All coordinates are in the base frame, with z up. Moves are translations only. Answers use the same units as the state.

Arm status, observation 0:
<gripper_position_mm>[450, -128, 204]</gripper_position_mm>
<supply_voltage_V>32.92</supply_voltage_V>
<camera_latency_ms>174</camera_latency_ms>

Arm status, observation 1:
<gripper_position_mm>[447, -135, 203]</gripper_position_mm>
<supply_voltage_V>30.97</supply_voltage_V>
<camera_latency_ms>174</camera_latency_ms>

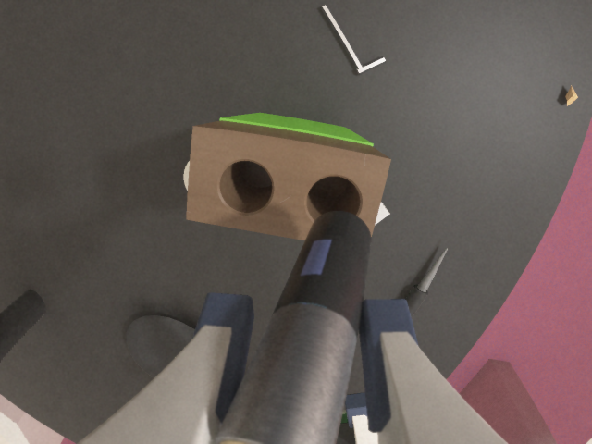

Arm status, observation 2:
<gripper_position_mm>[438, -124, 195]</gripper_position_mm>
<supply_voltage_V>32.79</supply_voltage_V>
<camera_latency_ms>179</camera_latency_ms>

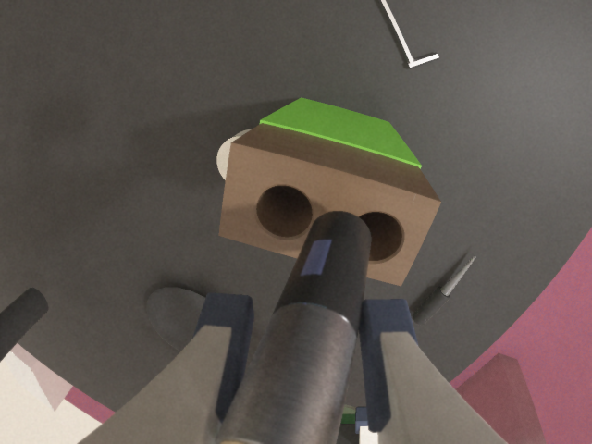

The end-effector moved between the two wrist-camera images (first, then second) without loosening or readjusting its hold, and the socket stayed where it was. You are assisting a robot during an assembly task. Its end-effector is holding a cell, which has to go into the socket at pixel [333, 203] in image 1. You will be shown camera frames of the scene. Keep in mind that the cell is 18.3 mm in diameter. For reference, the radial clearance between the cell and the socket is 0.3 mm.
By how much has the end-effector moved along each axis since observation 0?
[-12, 4, -9]
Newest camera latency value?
179 ms
